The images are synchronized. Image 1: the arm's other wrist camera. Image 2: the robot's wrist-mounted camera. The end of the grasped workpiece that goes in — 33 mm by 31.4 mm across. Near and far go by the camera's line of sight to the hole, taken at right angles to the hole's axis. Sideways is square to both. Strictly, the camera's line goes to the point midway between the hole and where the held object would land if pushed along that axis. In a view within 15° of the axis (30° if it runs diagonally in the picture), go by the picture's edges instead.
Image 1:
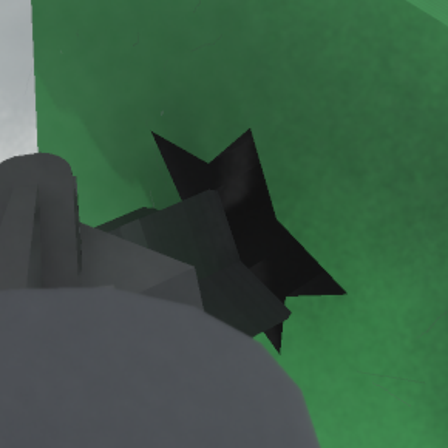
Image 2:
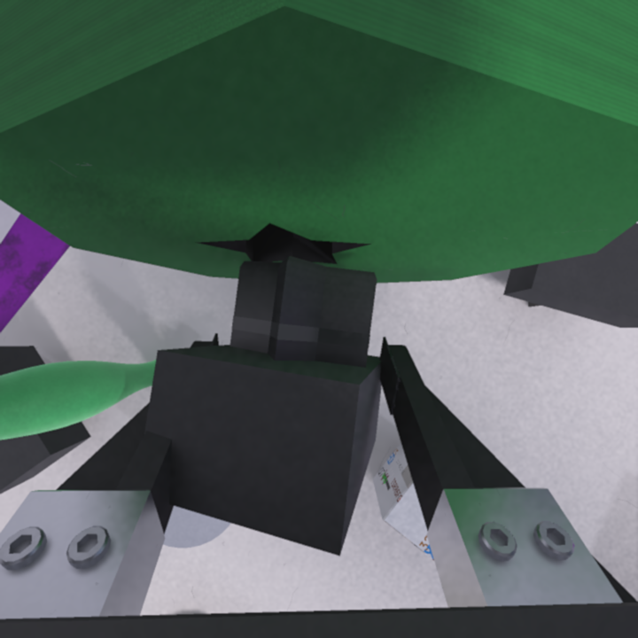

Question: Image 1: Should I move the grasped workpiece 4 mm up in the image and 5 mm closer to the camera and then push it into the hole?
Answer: No. Swing the grasped workpiece's tail end 5.6° down in the image and 2.9° farther from the camera, pivoting on its leading end. Roll it 11.6° clockwise, as seen from its tail end. Then make that move, and slide it straight in.
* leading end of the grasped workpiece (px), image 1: (215, 281)
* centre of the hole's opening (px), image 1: (234, 234)
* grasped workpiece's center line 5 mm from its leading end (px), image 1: (188, 294)
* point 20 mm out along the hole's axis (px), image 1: (128, 298)
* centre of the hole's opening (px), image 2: (286, 250)
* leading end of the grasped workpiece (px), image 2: (312, 269)
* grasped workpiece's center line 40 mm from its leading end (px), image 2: (291, 432)
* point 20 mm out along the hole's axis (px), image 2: (284, 331)
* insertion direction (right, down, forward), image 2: [0.02, -1.00, 0.04]
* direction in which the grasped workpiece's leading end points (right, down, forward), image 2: [0.13, -0.99, 0.00]
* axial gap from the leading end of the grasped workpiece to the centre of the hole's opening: 5 mm
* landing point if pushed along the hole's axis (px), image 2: (312, 250)
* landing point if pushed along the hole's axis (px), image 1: (238, 266)
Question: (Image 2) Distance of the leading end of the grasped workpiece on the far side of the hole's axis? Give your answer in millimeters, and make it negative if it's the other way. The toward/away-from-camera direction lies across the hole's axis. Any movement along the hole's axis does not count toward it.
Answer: 0
